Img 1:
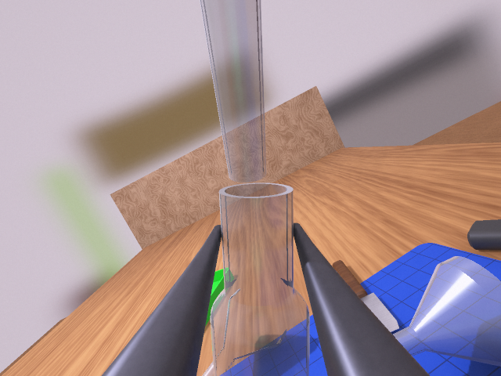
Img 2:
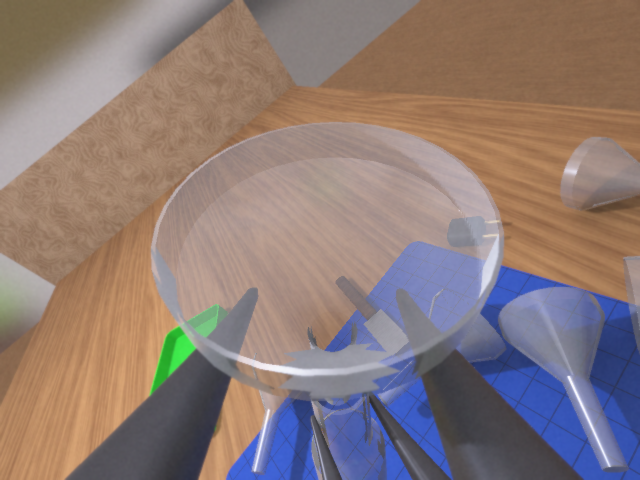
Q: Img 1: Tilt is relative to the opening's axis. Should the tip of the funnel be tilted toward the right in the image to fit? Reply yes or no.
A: no

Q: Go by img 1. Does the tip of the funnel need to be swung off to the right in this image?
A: No.

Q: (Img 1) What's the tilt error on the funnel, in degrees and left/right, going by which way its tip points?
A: 3° right

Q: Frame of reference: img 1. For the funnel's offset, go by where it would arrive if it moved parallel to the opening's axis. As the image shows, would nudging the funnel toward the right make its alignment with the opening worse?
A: No

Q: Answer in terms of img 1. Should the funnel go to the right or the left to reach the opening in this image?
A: The right

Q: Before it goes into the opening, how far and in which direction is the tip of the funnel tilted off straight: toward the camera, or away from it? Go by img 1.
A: 15° away from the camera

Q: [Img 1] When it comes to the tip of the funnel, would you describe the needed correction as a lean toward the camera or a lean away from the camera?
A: Toward

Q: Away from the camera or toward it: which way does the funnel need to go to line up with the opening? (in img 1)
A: away
